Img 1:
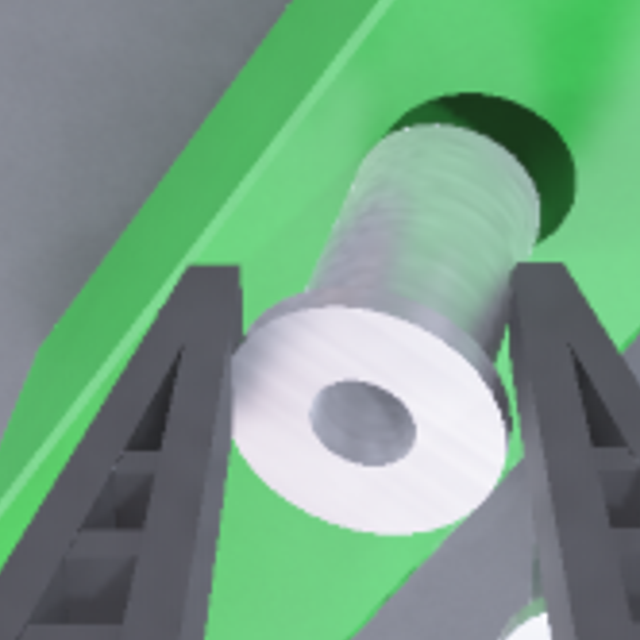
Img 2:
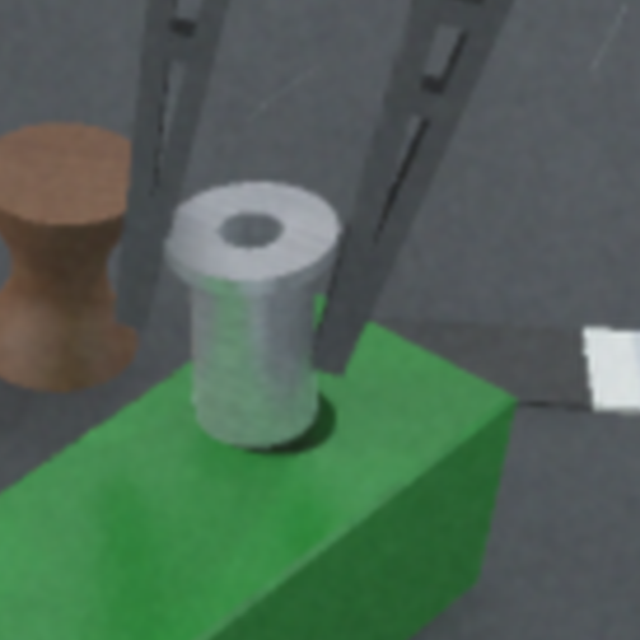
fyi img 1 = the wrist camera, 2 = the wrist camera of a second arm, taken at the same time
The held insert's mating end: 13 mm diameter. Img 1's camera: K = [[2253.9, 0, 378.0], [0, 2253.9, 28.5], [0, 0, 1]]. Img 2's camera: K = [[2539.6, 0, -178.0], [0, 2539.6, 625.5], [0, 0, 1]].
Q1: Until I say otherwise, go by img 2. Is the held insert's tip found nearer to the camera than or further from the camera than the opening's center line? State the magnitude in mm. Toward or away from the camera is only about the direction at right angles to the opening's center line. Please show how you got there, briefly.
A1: Img 2: leading end at (255, 408), opening at (272, 414)
Img 1: leading end at (447, 203), opening at (475, 177)
Let g be the gap along the axis, d the offset away from img 2's camera, and s the offset to the right in img 2
s ≈ -1.8 mm
In img 2 it looks 0.5 mm out along the axis: 0.78 g + 0.63 d = 0.5
In img 1 it looks 2.1 mm out along the axis: 0.58 g - 0.8 d - 0.12 s = 2.1
Solving: g = 1.6 mm, d = -1.2 mm
Answer: Nearer, 1.2 mm

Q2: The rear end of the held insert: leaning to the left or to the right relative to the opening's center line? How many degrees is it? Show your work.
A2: Leading end at (255, 408)
20 mm back along its center line: (251, 255)
If it were straight, that would be at (274, 257)
The difference has a component of 22.5 px to the left
At about 9.83 px/mm, that's 22.5 / 9.83 = 2.3 mm
Its rear end leans asin(2.3 / 20) = 7° that way, so its leading end points to the right
Answer: Left, 7 degrees

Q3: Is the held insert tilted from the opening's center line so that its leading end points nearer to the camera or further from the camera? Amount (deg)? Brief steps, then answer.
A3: If it were straight, the held insert would be seen about 51° from end-on
It's seen about 52° from end-on
Its rear end leans 52 - 51 = 1° further from the camera, so its leading end points nearer to the camera
Answer: Nearer, 1 degree

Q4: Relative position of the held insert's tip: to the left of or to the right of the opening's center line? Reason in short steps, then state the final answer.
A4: Leading end at (255, 408), opening at (272, 414)
Gap along the axis ≈ 1.6 mm
Pushed straight in, it lands at (254, 420)
Its miss has a component of 16.9 px to the left
Scale that way ≈ 9.31 px/mm
Offset = 16.9 / 9.31 = 1.8 mm
Answer: Left
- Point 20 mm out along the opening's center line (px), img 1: (444, 366)
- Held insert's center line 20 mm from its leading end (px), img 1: (375, 390)
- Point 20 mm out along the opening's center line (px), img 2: (291, 265)
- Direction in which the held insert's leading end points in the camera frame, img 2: [0.14, 0.73, 0.67]
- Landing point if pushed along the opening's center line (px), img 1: (449, 190)

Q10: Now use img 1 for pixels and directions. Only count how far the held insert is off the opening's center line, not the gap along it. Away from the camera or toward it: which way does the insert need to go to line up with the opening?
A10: toward

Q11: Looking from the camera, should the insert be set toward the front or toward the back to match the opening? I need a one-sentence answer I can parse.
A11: It should be set toward the front.
